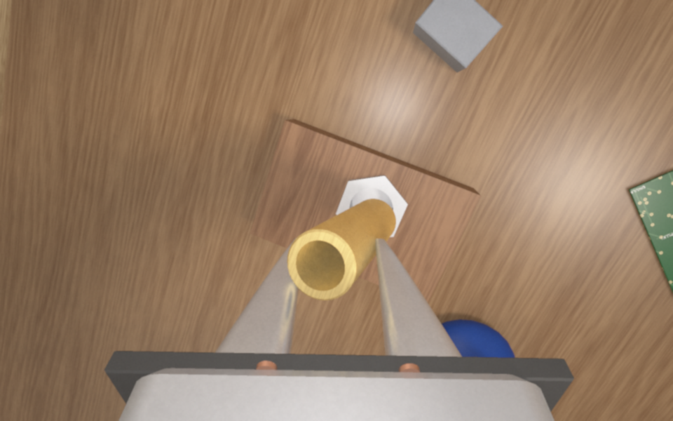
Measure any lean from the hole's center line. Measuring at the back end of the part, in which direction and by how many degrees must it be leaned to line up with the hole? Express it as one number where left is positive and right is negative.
-10°
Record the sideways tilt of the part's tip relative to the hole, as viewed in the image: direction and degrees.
Right, 10°
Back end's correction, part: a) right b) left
a
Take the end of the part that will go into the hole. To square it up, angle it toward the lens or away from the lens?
Toward the lens
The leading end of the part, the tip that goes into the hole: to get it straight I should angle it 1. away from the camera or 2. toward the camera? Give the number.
2
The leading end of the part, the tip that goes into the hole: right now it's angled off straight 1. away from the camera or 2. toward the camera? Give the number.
1
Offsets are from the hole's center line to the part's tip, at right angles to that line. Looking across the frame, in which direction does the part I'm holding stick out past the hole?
To the right.
